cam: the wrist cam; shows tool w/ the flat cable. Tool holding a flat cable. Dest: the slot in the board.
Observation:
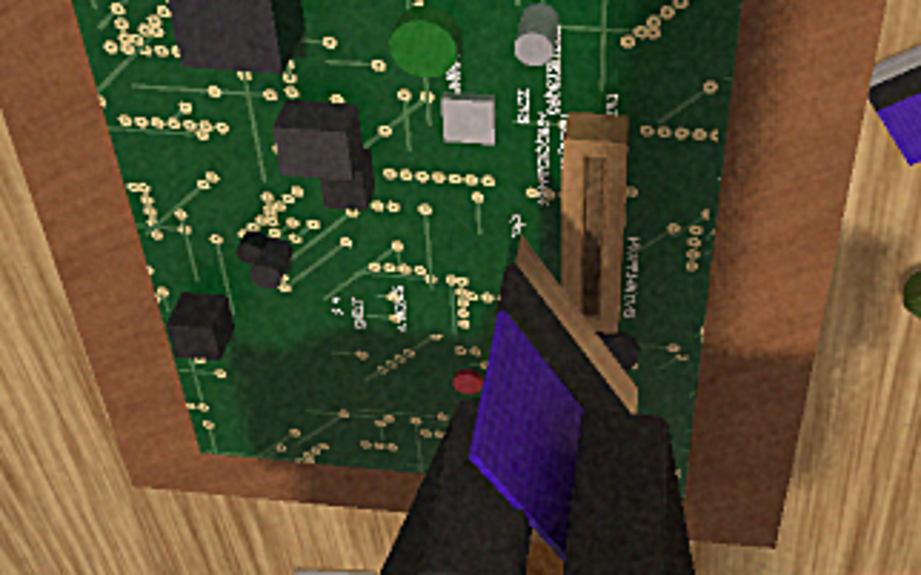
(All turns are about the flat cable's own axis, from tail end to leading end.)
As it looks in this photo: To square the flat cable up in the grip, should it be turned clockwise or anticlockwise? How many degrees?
30.2° clockwise

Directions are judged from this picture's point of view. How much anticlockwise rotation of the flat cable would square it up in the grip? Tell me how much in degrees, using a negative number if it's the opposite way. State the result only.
-30.2
